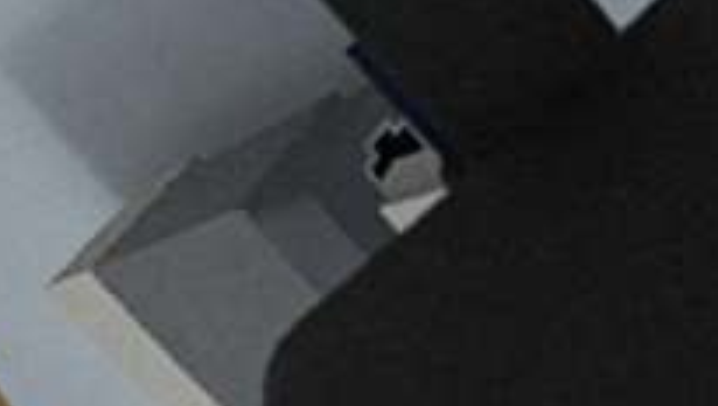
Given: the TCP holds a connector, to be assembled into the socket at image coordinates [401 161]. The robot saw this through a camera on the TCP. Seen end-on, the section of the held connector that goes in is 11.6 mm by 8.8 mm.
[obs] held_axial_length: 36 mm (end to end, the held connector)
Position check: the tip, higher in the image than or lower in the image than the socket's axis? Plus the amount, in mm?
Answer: 5.8 mm lower
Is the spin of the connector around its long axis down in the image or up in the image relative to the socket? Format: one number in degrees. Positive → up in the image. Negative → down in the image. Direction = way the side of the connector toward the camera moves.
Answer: -3
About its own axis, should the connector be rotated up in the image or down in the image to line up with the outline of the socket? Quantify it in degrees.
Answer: 3 degrees up
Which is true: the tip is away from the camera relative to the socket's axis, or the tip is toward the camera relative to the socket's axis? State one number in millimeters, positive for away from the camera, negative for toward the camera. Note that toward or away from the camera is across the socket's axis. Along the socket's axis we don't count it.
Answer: -10.5
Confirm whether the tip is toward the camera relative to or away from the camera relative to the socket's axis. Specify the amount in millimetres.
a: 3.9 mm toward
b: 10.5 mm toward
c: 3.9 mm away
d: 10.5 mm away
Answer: b
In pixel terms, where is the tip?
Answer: (409, 198)
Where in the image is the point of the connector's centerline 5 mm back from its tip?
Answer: (431, 191)
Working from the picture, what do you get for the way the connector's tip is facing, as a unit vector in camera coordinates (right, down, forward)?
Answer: [-0.50, 0.31, 0.81]
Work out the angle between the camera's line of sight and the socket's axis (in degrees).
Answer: 42
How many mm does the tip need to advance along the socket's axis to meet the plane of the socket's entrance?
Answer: 10.2 mm
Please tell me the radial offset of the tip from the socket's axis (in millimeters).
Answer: 11.9
